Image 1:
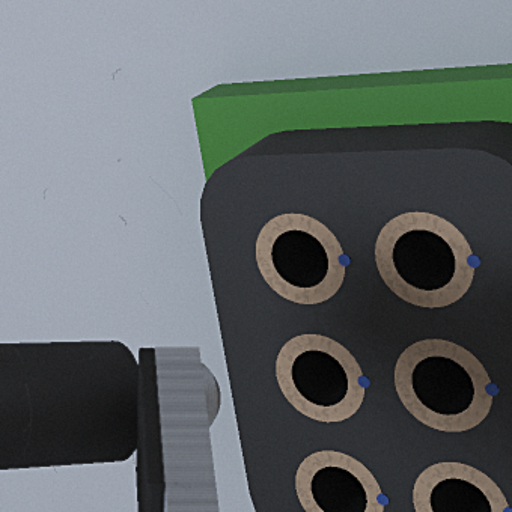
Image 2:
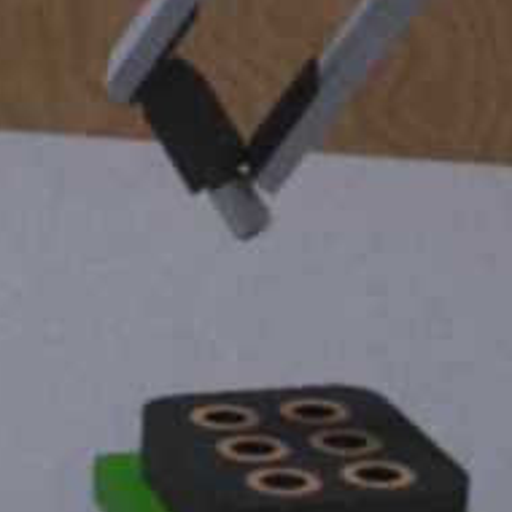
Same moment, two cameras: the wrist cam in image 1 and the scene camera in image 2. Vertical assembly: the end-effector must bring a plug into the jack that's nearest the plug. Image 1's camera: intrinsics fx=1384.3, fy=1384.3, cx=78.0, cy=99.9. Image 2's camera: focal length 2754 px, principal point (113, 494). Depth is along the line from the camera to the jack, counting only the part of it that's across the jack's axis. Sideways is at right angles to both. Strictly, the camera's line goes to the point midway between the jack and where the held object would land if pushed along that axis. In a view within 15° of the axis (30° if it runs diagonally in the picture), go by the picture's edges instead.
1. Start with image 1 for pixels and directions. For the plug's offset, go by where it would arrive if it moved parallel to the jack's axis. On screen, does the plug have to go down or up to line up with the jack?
Up

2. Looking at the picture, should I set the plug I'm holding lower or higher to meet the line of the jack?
higher

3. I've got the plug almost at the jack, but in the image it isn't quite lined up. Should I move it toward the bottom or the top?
top

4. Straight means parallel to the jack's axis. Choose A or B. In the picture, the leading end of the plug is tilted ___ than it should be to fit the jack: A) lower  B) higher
A

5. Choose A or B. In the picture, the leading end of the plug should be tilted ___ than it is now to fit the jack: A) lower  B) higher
B

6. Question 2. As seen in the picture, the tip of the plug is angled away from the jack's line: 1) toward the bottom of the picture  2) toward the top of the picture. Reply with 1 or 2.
1

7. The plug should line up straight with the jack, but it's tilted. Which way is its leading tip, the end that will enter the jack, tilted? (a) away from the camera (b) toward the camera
b

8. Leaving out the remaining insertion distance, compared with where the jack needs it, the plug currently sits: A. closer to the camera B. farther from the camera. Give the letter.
A

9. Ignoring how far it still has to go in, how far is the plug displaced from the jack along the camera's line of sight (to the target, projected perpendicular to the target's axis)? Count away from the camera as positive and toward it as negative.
-0.9 mm

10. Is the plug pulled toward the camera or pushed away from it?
pulled
